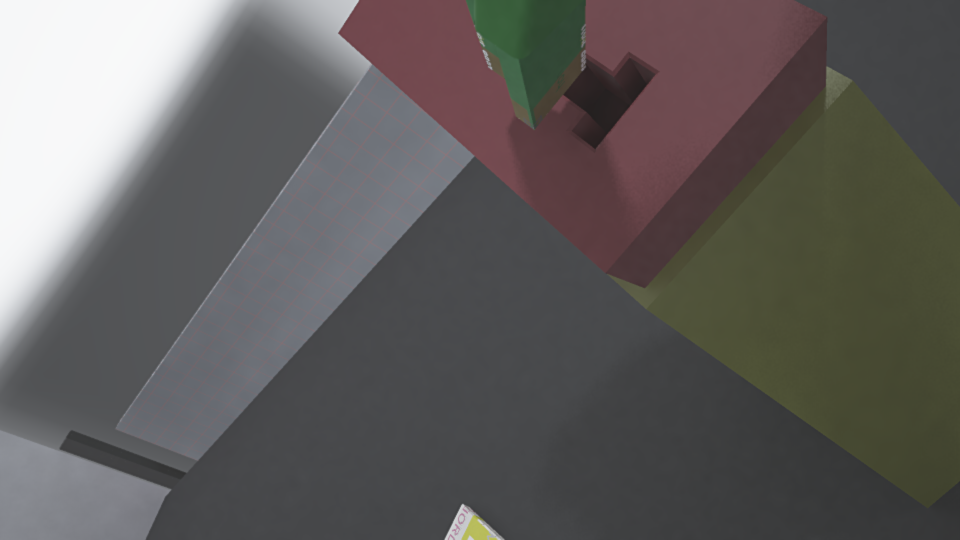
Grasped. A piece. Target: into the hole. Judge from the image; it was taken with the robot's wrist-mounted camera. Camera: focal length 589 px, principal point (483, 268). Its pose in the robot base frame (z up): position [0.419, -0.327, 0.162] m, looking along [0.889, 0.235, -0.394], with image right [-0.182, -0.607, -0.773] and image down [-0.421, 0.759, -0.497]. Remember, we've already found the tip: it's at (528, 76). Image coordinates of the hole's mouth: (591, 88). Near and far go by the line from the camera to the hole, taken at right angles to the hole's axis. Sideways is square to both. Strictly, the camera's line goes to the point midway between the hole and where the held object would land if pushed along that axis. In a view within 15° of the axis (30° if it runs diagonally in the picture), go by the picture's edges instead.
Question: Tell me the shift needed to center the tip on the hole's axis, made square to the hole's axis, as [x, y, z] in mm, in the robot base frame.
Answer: [-4.5, -4.3, -3.6]
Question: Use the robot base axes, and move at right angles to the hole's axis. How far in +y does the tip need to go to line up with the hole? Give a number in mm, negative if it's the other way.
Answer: -4.3
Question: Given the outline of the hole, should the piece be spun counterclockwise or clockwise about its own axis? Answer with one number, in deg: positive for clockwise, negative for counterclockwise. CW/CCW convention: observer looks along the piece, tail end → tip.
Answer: +4
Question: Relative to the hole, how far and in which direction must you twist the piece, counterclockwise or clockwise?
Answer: Twist it 4° clockwise.
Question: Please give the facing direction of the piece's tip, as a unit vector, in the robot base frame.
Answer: [0.79, 0.22, -0.57]
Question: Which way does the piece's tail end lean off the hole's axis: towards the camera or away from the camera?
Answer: towards
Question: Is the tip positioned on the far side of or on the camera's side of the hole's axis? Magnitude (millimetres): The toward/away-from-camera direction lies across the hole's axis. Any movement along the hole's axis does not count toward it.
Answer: far side, 5.1 mm
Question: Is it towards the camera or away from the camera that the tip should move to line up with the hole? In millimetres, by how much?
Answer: towards, 5.1 mm
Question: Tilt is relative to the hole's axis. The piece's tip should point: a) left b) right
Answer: b
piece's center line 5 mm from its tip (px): (525, 59)
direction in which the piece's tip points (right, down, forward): [0.16, 0.12, 0.98]
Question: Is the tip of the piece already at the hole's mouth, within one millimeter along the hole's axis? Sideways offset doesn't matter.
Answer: no
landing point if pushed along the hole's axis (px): (546, 93)
